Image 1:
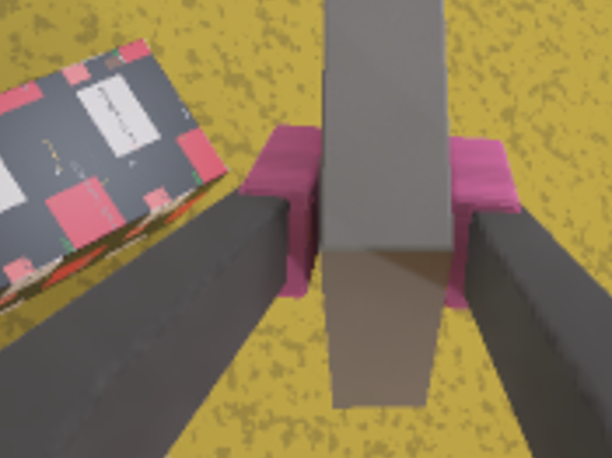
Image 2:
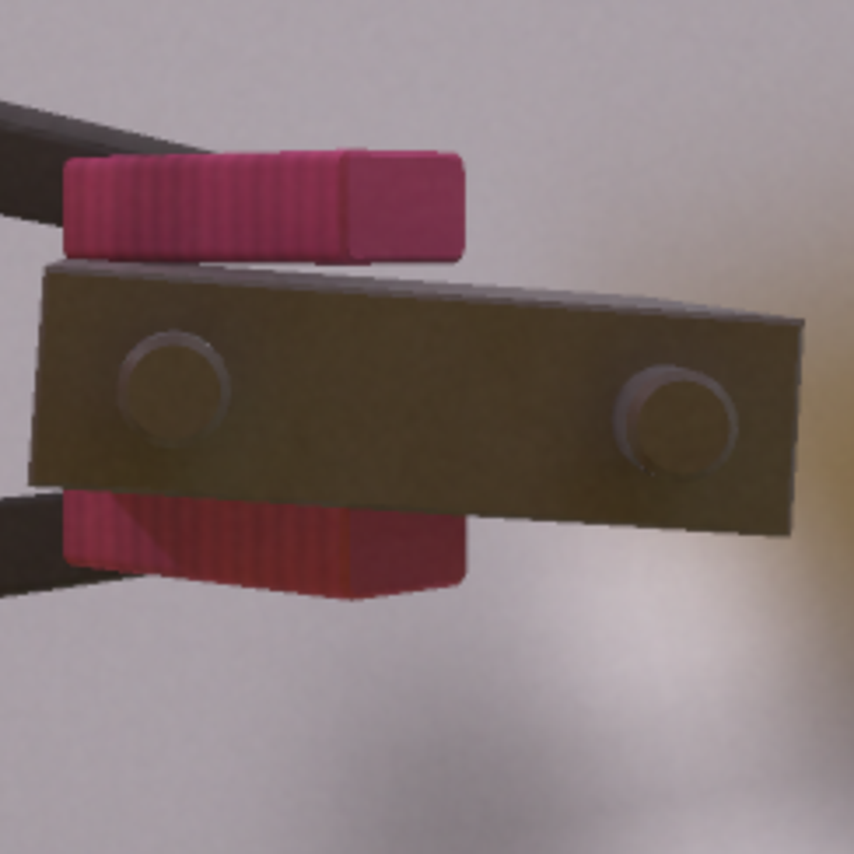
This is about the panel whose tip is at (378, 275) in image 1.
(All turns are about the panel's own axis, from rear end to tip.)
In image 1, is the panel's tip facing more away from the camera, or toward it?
away
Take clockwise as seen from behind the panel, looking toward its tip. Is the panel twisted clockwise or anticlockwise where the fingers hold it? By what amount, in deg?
anticlockwise, 4 degrees
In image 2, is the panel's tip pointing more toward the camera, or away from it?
toward
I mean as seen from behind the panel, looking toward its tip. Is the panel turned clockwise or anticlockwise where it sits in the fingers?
anticlockwise
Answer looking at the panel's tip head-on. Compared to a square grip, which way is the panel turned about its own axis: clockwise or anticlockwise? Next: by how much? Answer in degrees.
clockwise, 4 degrees
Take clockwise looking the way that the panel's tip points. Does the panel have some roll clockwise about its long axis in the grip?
no
